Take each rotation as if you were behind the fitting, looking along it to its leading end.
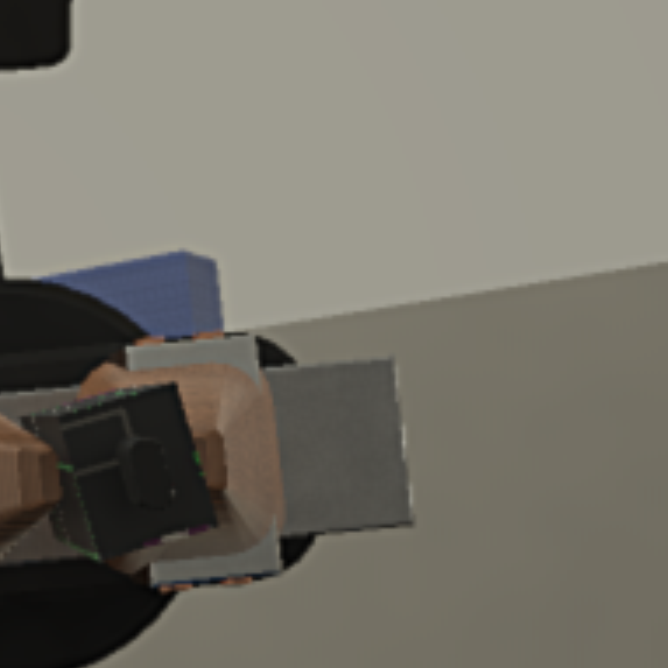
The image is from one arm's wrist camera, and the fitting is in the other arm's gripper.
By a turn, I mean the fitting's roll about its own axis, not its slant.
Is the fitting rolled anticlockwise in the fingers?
No
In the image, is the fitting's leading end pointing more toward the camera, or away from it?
Toward
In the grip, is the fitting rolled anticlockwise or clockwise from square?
Clockwise
